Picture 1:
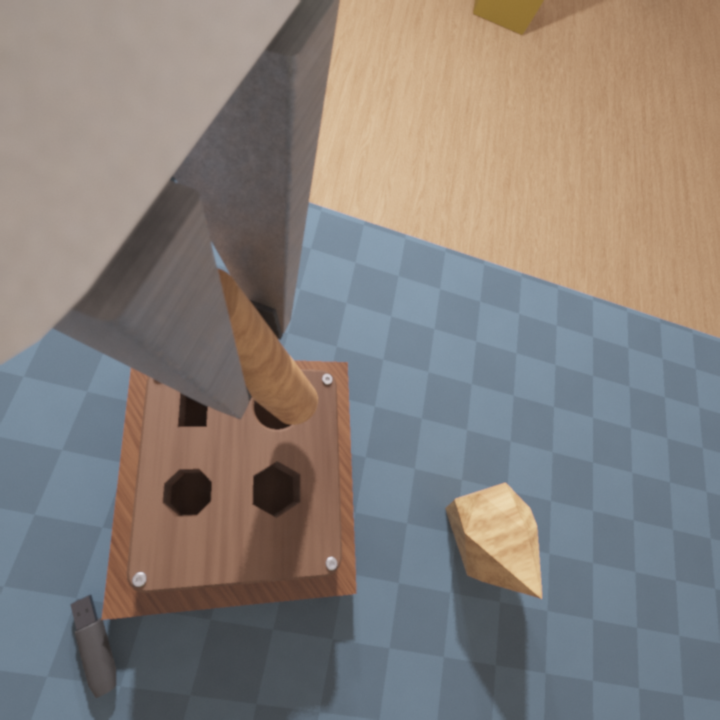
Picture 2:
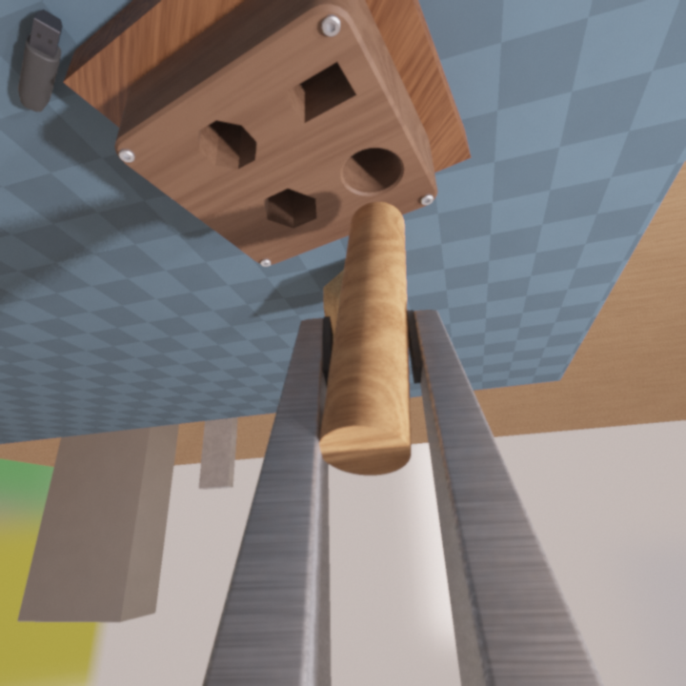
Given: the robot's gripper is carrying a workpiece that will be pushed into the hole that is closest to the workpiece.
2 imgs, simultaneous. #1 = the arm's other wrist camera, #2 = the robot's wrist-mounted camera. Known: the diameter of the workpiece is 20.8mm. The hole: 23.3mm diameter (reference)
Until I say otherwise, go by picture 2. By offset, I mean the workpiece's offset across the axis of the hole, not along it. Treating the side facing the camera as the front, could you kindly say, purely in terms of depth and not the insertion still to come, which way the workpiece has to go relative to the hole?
Toward the front
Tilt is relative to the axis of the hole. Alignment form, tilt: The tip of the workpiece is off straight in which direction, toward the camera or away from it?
The tip is off straight by 21.4° away from the camera.
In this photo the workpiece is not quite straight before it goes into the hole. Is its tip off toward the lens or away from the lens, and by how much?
Away from the lens, 21.4°
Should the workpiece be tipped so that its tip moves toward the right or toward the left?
Its tip should move toward the left.
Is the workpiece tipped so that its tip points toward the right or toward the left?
Its tip points toward the right.
